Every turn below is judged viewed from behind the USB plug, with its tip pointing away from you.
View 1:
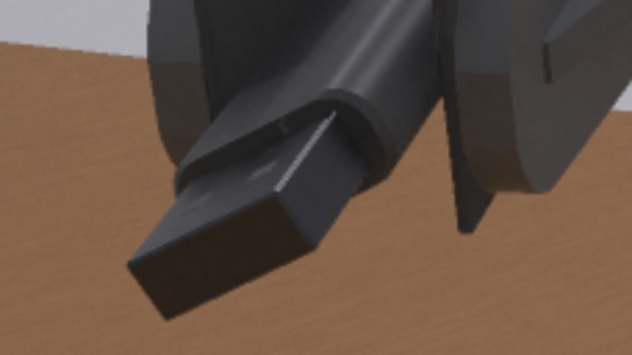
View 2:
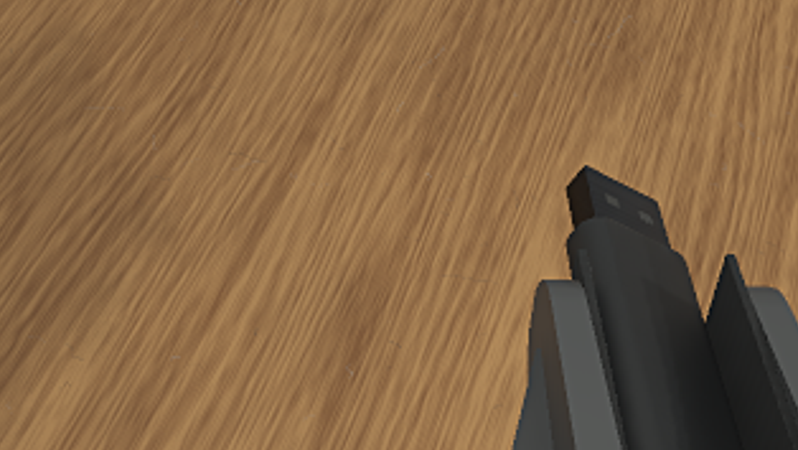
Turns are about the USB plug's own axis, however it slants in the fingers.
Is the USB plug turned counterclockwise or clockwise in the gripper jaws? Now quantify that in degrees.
28 degrees clockwise
